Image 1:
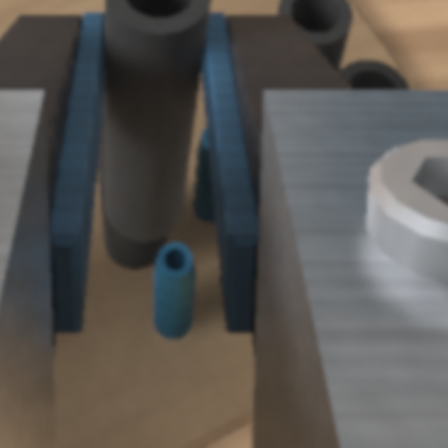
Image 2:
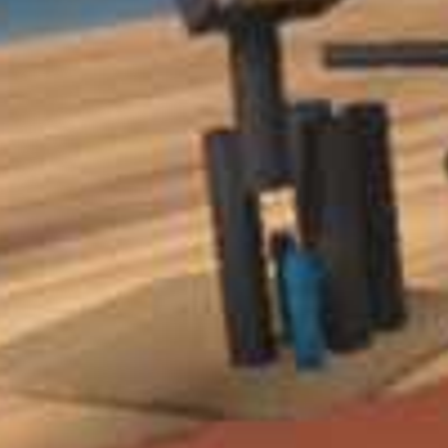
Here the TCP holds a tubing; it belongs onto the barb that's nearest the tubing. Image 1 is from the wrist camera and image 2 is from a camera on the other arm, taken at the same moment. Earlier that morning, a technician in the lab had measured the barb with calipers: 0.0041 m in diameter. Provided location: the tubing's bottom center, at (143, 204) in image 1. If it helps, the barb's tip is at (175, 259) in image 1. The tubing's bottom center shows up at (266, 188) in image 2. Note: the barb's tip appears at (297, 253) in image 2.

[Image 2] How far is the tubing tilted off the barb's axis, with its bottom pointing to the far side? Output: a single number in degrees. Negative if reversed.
-1
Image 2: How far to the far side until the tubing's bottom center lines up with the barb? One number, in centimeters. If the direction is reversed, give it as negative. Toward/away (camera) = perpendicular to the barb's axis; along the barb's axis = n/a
0.02
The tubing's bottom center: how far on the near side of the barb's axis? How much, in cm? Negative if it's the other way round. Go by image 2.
0.02
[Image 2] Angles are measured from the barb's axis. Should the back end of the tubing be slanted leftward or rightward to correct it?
It should be slanted leftward.
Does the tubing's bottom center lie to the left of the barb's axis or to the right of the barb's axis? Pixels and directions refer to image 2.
Left
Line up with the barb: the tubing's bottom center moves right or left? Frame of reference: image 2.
Right
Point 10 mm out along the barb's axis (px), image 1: (177, 212)
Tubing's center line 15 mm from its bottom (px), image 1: (149, 117)
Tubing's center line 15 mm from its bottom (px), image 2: (256, 71)
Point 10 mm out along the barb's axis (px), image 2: (289, 178)
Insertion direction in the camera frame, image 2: [0.06, 0.94, 0.33]
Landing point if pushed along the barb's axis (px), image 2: (274, 256)
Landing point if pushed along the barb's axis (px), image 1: (144, 246)
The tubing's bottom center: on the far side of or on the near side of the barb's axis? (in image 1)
Far side
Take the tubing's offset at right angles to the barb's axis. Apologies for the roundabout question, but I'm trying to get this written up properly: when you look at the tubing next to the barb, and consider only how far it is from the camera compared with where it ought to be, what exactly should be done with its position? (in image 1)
Move it closer to the camera
